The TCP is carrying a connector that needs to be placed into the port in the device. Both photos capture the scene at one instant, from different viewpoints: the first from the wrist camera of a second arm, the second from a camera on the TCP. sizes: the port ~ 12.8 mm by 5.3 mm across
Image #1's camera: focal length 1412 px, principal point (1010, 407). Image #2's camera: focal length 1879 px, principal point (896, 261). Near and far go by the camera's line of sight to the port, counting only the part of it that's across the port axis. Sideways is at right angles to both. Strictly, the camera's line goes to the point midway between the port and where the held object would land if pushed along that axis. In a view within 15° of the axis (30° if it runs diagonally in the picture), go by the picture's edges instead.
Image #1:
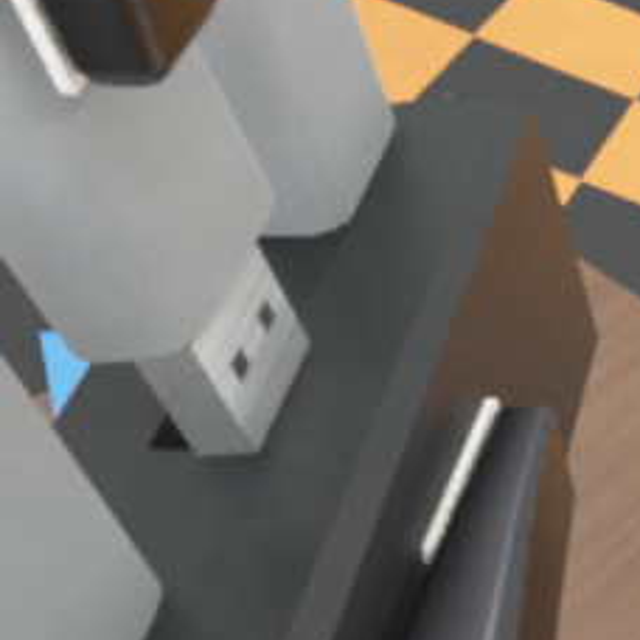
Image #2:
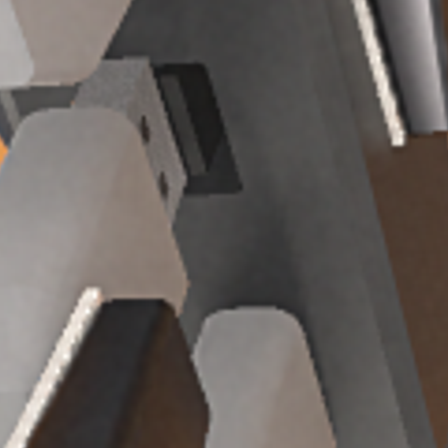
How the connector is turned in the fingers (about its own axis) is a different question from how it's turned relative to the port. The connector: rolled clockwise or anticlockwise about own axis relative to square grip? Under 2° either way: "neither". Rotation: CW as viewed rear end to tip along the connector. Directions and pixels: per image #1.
neither
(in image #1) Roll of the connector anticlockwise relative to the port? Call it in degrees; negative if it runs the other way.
0
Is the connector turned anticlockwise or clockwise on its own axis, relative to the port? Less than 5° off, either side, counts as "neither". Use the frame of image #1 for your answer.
neither
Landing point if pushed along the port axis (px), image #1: (258, 400)
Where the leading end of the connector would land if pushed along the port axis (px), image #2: (140, 119)
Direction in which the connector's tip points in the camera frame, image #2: [-0.11, -0.61, 0.79]
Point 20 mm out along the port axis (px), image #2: (128, 283)
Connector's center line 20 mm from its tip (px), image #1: (124, 179)
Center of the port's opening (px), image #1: (214, 389)
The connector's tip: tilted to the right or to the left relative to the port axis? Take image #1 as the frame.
Right
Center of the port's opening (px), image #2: (192, 130)
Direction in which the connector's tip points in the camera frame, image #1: [0.05, 0.71, 0.70]
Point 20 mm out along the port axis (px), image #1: (91, 171)
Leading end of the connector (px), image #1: (256, 398)
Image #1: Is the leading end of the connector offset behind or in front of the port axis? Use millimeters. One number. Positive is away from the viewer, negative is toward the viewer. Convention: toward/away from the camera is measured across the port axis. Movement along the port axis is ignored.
-3.4
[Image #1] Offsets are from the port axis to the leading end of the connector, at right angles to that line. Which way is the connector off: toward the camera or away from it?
Toward the camera, 3.4 mm.
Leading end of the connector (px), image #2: (139, 121)
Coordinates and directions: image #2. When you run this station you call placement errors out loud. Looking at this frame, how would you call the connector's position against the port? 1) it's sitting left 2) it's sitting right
1
